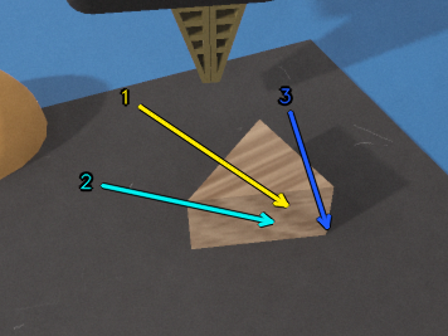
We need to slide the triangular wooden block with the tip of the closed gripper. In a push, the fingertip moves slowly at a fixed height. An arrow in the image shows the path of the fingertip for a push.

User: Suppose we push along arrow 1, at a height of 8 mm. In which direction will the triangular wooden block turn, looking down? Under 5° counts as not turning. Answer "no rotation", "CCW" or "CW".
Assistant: CW
